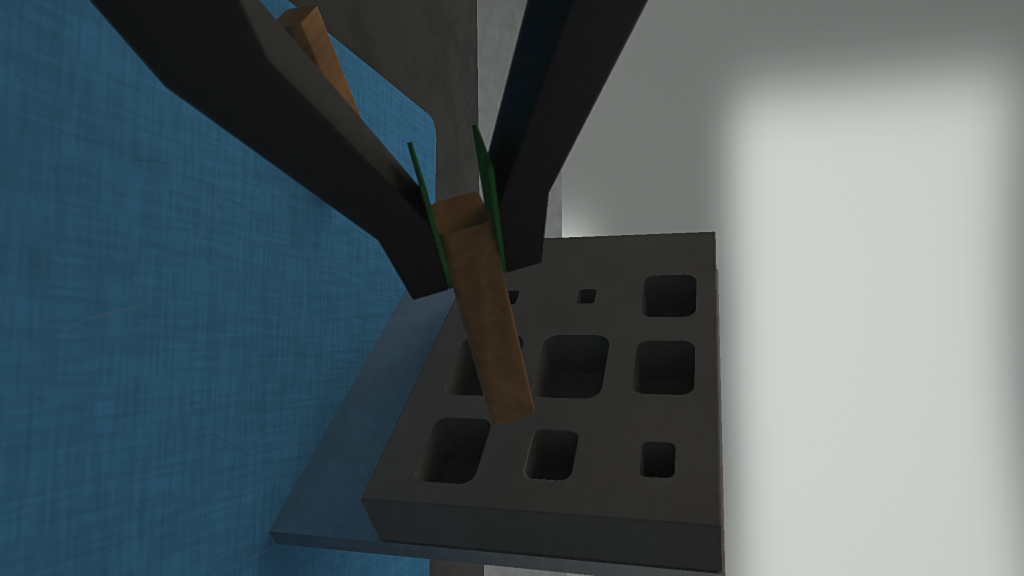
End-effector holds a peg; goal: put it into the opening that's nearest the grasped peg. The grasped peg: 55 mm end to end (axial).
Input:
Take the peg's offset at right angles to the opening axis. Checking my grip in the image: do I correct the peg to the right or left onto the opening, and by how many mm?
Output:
Right, 7.7 mm
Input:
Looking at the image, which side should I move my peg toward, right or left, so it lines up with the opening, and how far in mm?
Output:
Right, 7.7 mm
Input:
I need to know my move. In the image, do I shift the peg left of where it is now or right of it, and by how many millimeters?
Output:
Right of it, 7.7 mm
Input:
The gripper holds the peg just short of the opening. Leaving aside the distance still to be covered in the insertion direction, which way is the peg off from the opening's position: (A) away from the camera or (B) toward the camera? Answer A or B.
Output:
A
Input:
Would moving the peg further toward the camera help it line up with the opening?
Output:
Yes
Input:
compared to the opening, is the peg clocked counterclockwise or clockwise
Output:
counterclockwise
